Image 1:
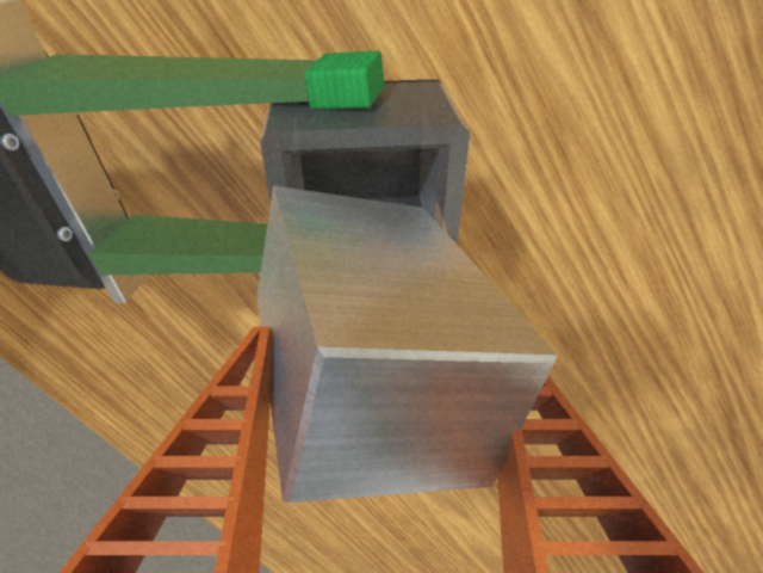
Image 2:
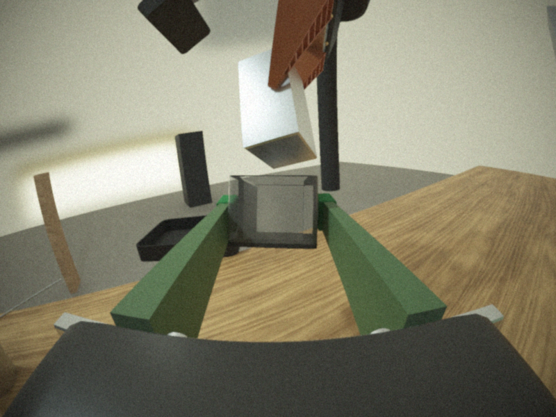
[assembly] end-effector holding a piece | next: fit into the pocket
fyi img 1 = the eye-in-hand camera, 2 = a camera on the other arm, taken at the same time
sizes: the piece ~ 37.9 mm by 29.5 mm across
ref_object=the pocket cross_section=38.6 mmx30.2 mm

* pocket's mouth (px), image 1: [368, 206]
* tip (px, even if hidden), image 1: [339, 250]
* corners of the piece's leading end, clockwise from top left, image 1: [276, 188], [417, 209], [391, 300], [260, 291]
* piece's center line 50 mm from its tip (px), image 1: [396, 376]
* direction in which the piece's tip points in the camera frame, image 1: [-0.27, -0.50, 0.82]
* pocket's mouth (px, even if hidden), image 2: [277, 181]
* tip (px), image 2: [283, 154]
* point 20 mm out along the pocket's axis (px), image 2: [277, 147]
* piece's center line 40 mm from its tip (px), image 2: [275, 96]
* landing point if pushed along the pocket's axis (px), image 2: [283, 179]
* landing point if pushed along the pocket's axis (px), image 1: [338, 220]
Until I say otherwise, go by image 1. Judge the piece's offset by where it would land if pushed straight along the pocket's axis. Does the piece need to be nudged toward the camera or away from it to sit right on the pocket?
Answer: Toward it
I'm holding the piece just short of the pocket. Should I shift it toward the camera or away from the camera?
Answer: I should shift it toward the camera.
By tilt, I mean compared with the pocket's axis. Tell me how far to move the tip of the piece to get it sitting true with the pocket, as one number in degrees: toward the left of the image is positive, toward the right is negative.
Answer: -11°
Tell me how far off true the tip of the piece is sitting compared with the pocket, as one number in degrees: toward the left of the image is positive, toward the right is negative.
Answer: 11°
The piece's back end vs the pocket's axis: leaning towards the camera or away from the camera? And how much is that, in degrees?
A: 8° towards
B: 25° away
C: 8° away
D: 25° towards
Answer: A
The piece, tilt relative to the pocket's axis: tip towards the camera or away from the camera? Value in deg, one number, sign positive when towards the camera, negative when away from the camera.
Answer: -8
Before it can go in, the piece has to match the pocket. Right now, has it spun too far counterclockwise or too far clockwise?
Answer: clockwise
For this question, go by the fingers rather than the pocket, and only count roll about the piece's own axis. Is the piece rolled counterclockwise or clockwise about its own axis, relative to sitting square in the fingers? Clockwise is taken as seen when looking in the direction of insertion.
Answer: clockwise
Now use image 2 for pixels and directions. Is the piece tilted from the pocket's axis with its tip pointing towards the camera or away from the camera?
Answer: towards
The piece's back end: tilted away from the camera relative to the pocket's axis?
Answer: yes
